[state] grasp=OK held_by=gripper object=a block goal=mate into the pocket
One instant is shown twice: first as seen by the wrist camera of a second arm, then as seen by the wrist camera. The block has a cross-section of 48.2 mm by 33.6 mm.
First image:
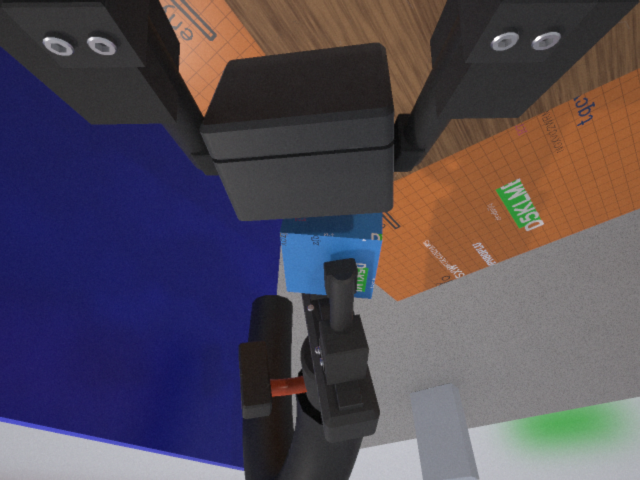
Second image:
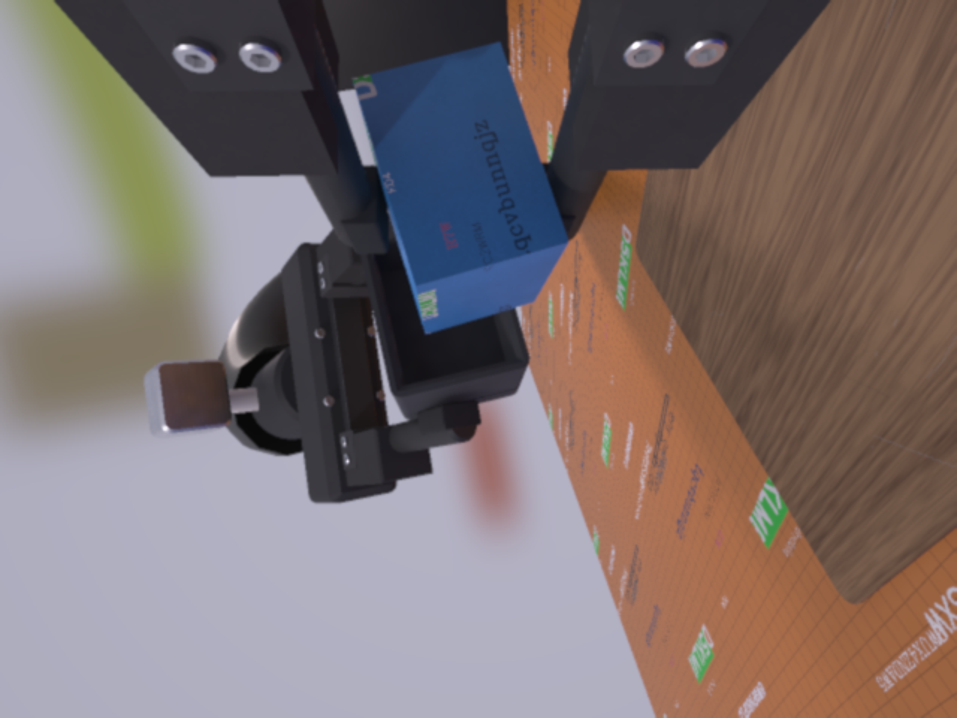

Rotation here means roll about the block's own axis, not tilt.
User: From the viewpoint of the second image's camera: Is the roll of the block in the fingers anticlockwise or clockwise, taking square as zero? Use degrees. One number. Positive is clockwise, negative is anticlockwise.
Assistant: -16
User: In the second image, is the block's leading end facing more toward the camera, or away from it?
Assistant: away
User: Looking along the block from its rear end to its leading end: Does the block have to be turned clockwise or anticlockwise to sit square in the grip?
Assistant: clockwise
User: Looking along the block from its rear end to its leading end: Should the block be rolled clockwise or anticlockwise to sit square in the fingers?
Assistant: clockwise
